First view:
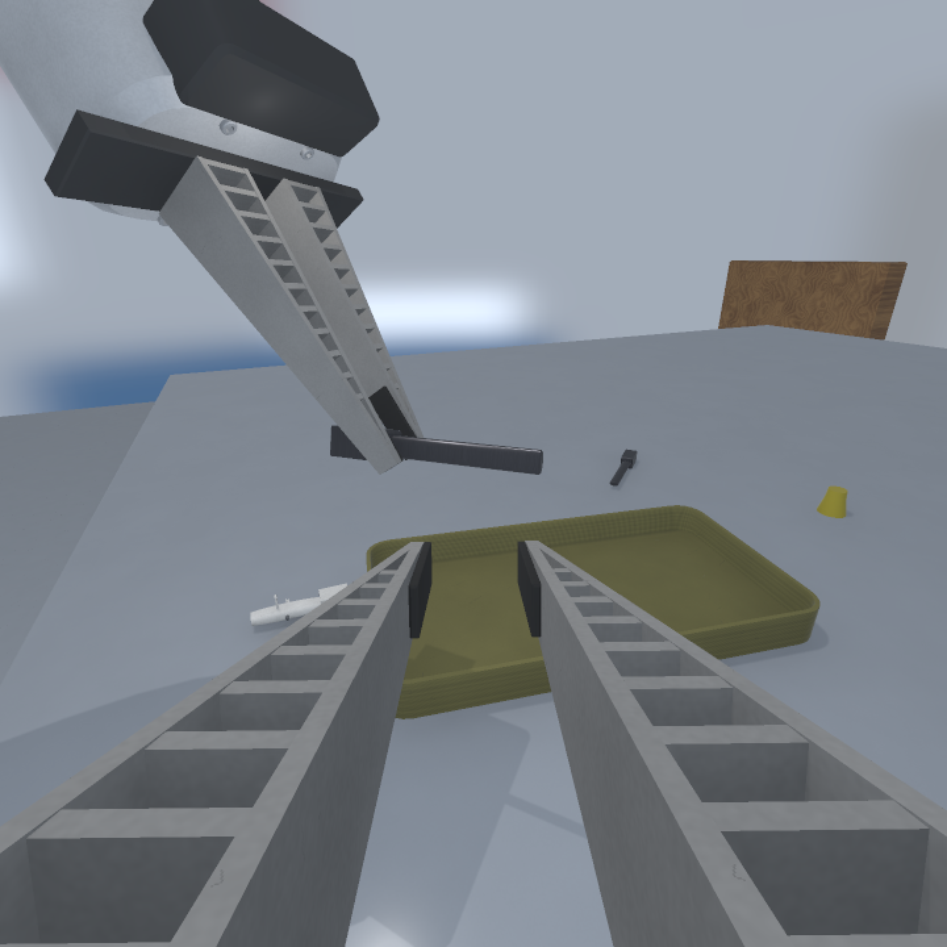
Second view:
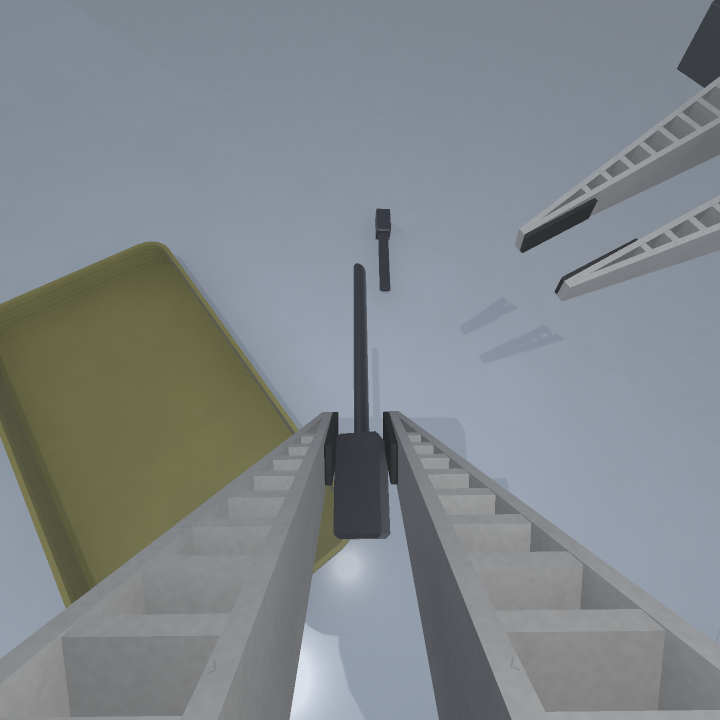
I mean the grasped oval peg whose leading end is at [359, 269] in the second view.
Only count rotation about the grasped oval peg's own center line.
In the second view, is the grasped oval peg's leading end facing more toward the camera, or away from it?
away

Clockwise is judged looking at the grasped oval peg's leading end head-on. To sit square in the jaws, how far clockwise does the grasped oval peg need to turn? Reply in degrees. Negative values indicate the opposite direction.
-13.8

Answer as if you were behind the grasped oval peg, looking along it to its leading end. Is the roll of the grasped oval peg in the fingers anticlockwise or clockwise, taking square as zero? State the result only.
anticlockwise
